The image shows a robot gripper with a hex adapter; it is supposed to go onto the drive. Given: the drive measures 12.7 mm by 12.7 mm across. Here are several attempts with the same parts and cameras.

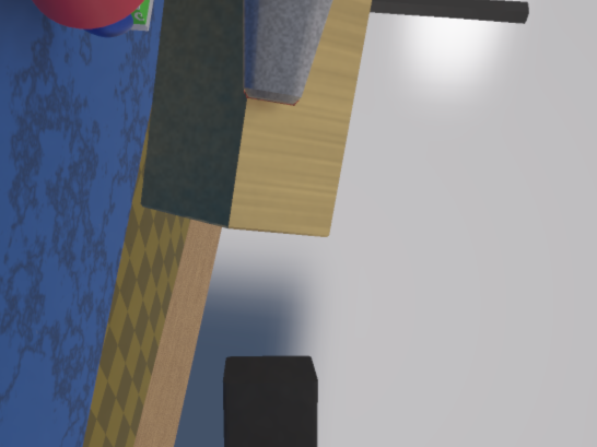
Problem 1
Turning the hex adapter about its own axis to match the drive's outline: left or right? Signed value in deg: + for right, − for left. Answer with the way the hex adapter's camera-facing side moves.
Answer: -26

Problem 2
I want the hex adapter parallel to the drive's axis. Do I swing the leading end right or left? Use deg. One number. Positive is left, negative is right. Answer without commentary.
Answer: -9

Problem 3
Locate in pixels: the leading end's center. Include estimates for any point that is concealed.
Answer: (239, 216)

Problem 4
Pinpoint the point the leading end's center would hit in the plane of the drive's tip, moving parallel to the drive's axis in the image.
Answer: (241, 369)

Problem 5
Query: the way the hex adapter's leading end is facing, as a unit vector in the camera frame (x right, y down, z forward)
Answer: [-0.16, 0.96, 0.23]

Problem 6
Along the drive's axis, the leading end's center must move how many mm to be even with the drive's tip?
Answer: 21.4 mm

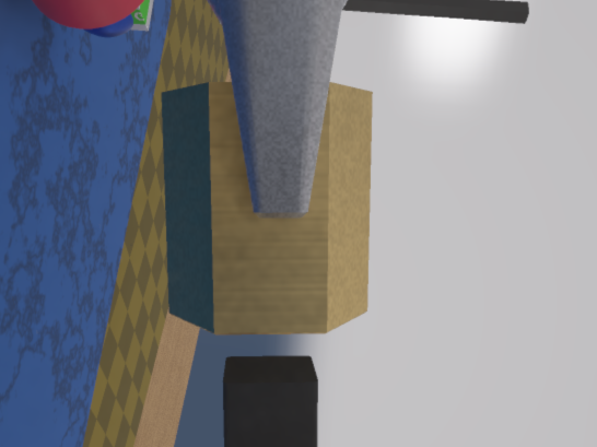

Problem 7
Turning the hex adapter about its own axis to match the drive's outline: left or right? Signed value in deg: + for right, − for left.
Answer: 0

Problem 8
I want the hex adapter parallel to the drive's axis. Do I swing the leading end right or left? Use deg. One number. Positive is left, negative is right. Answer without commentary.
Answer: 0

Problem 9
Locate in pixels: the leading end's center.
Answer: (268, 313)

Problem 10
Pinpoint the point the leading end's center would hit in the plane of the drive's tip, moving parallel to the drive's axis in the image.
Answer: (268, 368)

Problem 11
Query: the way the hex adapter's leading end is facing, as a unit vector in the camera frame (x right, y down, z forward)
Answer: [0.01, 0.98, 0.20]

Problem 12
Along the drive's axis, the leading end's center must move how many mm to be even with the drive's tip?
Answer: 7.9 mm

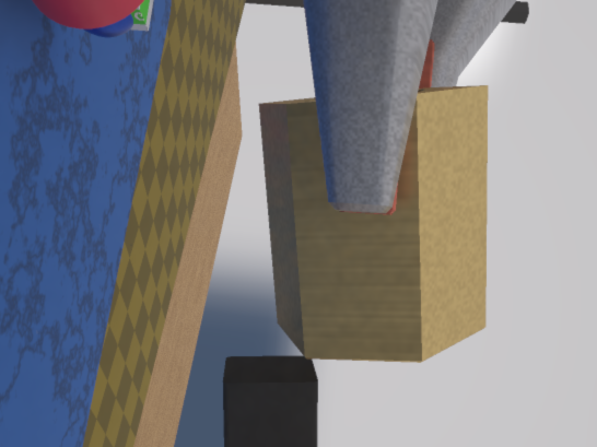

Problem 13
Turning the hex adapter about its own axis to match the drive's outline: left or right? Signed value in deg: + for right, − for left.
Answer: 18

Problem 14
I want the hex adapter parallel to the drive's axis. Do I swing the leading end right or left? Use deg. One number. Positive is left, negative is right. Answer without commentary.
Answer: 4

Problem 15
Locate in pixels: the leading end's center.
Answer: (377, 327)

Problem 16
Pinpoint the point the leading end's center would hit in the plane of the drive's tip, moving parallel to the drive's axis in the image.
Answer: (375, 378)

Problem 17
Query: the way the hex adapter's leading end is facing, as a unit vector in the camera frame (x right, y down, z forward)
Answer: [0.08, 0.95, 0.30]

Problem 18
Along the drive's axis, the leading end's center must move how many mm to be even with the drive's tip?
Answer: 7.0 mm

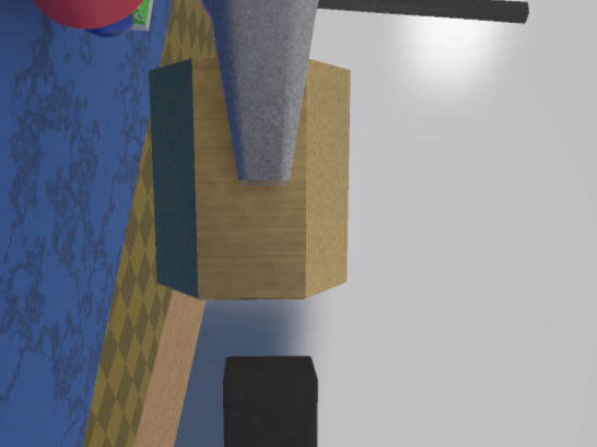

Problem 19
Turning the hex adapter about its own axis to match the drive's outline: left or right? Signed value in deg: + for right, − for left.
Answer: 0

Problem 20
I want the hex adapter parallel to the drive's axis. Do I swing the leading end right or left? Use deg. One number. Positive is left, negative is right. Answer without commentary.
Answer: 0

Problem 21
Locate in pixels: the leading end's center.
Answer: (252, 283)

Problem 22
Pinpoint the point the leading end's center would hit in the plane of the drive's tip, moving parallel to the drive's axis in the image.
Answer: (253, 358)

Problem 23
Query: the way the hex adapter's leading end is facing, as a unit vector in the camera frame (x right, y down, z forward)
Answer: [0.00, 0.98, 0.20]

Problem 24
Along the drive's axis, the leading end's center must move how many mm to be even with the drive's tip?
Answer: 11.2 mm

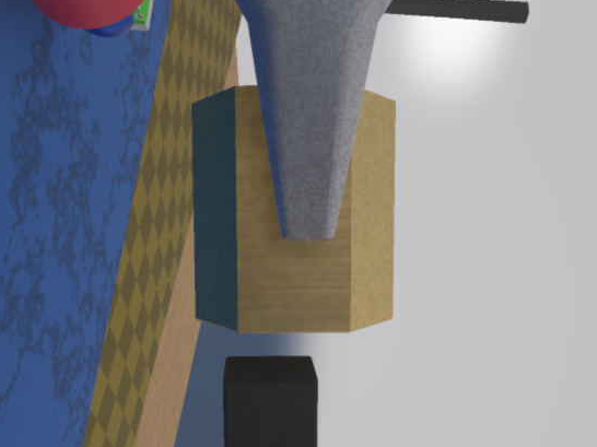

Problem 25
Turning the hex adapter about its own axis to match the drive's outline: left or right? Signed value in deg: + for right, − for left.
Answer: 3

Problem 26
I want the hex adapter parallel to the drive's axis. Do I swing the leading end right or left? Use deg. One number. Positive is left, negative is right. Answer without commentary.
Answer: 0

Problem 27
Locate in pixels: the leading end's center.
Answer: (293, 319)

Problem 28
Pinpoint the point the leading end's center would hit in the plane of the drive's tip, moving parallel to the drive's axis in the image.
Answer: (293, 367)

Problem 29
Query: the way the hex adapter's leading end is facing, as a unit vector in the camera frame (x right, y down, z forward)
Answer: [0.01, 0.99, 0.11]

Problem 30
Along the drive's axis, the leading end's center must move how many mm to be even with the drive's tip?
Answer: 6.9 mm

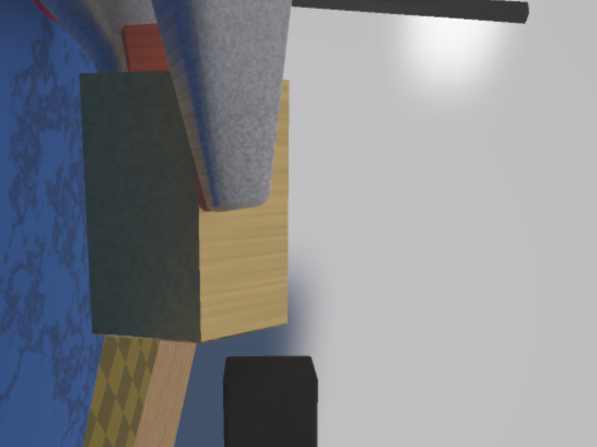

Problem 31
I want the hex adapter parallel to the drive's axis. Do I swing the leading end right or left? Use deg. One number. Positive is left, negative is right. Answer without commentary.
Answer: 0

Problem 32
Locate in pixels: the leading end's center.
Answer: (186, 318)

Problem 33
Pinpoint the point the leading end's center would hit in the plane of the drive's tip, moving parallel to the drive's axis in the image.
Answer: (187, 380)

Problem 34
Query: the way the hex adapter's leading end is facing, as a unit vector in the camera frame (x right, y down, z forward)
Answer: [0.00, 0.98, 0.20]

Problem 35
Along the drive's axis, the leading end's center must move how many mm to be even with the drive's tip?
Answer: 8.5 mm

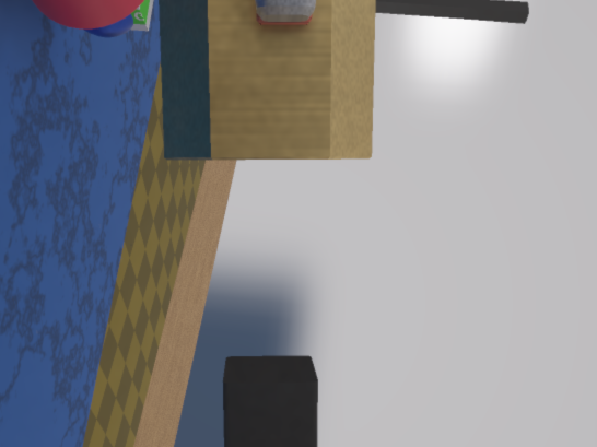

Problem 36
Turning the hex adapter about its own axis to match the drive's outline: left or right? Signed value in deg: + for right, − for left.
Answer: 0

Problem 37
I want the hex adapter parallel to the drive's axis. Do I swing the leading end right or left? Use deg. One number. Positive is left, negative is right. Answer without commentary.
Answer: 0

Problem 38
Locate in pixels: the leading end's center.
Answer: (268, 159)

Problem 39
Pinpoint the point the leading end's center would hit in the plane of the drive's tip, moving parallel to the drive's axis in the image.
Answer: (269, 368)

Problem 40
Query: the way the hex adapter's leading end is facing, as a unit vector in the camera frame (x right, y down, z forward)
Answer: [0.00, 0.98, 0.20]

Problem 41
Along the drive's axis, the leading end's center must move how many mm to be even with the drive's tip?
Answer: 28.8 mm

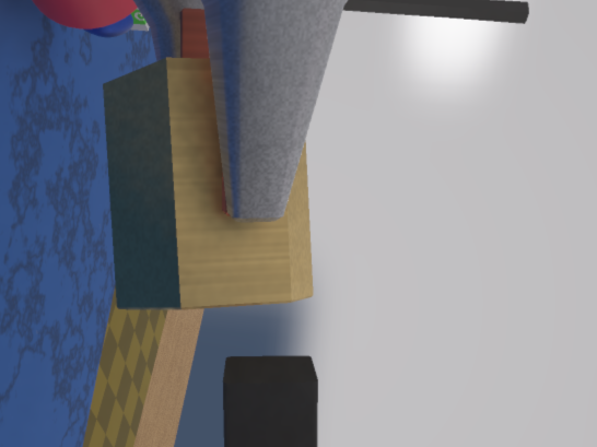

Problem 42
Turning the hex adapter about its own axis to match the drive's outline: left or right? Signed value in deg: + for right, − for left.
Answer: -14

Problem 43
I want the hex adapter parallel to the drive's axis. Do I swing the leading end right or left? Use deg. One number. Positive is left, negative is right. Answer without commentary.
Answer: 2

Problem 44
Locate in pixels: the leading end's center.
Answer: (218, 303)

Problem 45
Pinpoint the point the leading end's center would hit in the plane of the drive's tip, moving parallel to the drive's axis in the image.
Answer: (220, 369)

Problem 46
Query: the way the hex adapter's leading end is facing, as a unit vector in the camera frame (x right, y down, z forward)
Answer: [0.05, 1.00, 0.05]

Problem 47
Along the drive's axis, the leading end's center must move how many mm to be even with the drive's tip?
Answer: 9.5 mm
